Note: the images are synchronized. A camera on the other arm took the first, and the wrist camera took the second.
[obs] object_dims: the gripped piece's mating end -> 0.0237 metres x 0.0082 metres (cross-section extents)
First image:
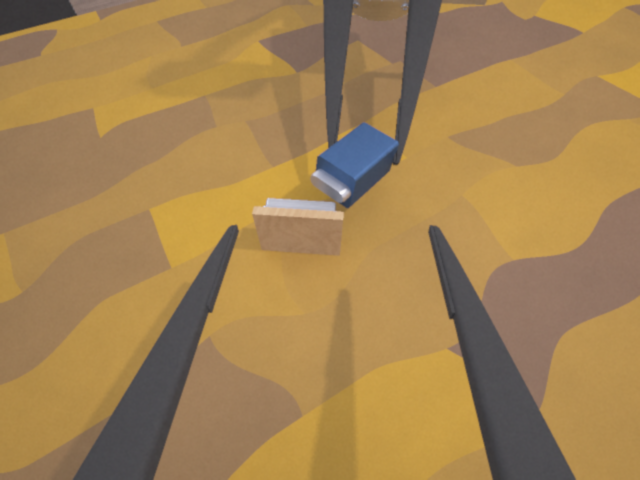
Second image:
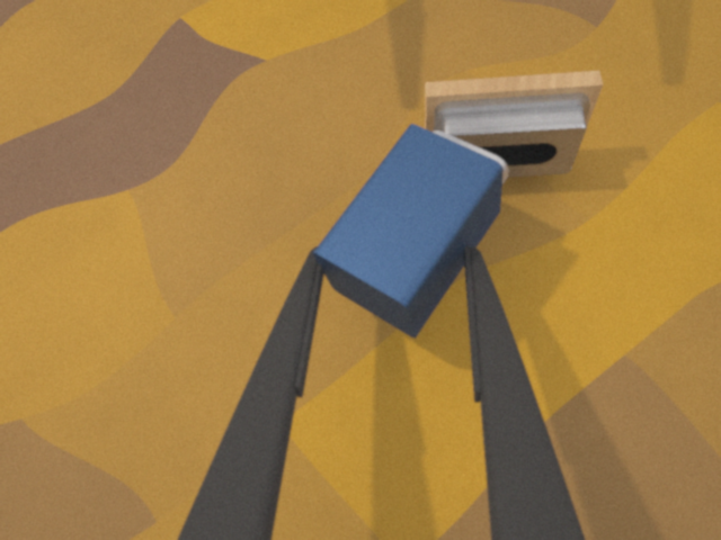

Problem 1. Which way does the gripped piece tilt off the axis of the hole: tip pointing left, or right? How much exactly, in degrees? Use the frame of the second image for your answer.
right, 36 degrees
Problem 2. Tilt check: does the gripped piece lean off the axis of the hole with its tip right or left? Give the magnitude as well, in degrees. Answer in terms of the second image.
right, 36 degrees
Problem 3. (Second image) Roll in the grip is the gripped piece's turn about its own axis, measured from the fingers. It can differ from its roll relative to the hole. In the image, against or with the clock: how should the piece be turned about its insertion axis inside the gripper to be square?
with the clock
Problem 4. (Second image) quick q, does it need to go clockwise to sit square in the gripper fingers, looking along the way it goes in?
yes
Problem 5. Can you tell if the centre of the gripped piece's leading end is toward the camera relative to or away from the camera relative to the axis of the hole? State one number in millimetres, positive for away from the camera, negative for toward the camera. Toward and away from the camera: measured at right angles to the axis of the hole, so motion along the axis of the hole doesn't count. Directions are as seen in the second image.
-14
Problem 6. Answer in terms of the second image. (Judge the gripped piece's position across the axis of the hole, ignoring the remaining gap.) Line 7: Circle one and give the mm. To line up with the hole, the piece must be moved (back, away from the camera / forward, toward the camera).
Back, away from the camera, 14 mm
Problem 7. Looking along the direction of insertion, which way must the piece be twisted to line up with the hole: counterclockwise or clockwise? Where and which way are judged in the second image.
clockwise
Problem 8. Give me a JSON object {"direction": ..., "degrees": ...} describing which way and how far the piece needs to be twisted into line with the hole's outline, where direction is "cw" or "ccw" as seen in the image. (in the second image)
{"direction": "cw", "degrees": 4}
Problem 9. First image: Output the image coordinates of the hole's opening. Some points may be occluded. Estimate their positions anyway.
(301, 212)
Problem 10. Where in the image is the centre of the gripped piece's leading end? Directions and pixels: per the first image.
(326, 188)
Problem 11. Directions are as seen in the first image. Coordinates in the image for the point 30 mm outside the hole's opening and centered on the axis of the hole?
(307, 172)
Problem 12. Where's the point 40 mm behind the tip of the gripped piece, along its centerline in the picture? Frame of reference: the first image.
(370, 152)
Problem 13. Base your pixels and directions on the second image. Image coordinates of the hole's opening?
(510, 155)
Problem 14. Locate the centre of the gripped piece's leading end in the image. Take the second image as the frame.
(468, 152)
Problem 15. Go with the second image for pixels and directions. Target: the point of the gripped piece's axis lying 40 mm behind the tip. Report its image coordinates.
(380, 276)
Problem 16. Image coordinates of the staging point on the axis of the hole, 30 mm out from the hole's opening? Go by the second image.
(524, 251)
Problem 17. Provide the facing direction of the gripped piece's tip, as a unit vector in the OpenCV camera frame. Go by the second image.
[0.57, -0.78, 0.25]
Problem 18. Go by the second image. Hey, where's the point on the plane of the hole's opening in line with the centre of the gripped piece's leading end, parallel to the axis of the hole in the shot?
(466, 130)
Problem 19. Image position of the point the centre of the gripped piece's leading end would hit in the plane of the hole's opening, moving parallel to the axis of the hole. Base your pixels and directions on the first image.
(325, 199)
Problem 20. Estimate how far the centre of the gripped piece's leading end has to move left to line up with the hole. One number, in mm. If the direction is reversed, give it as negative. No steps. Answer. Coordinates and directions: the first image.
12
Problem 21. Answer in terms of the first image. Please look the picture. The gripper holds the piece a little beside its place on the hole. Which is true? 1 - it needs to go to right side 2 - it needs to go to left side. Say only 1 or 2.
2
